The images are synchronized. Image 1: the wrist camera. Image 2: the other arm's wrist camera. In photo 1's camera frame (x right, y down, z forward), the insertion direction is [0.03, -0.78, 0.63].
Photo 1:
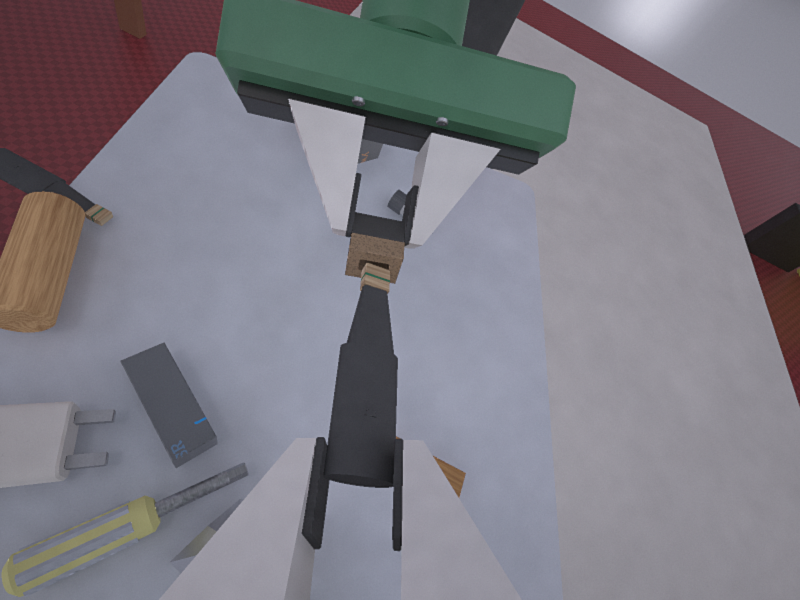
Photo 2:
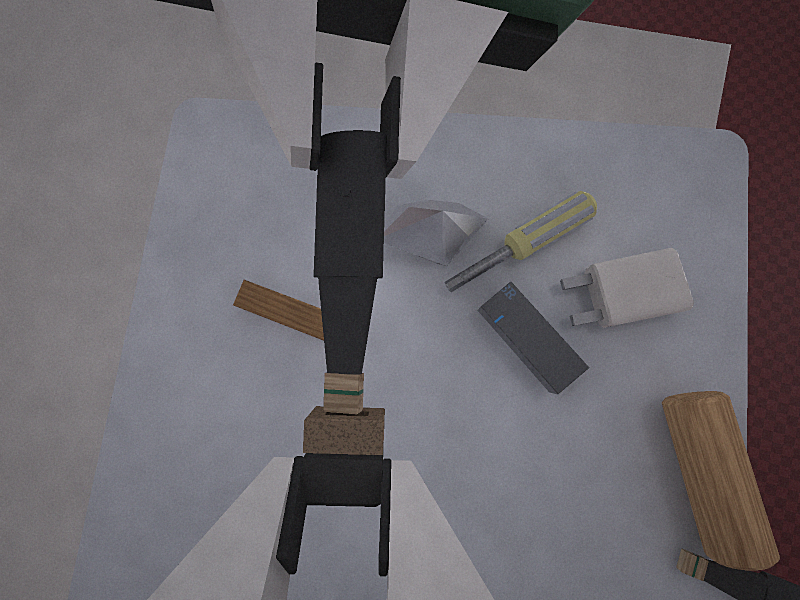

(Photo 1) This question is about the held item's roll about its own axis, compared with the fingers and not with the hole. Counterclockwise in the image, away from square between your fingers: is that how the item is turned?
No
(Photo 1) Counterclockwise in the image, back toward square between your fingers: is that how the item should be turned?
Yes
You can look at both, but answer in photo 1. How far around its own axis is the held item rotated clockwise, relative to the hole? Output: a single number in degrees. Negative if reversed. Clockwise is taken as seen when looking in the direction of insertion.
13
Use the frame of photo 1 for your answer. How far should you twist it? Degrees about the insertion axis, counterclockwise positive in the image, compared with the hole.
+13
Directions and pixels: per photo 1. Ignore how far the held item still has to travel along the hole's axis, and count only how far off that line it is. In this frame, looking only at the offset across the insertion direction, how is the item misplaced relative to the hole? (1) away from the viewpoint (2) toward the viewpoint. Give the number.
1
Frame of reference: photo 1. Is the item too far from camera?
Yes
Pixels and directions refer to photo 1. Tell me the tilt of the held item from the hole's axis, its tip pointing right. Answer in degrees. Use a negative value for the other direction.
0
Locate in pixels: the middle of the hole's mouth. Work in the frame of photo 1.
[373, 267]
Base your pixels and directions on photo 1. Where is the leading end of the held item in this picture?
[376, 270]
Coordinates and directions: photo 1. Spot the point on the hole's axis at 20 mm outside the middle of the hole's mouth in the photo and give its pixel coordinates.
[369, 305]
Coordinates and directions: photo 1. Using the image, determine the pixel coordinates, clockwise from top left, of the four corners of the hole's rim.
[359, 259], [389, 264], [386, 275], [357, 270]
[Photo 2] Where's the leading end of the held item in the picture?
[343, 411]
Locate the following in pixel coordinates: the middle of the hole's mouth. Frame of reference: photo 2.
[347, 412]
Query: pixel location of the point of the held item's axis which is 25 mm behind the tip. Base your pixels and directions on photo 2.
[346, 327]
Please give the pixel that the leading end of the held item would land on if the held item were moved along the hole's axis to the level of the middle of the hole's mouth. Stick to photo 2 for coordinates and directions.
[343, 411]
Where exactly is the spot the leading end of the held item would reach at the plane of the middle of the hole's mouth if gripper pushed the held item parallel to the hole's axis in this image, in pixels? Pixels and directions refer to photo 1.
[376, 269]
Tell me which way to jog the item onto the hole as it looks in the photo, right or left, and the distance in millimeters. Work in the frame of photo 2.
Right, 1.3 millimeters
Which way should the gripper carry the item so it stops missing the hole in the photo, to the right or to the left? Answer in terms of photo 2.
It should carry it to the right.
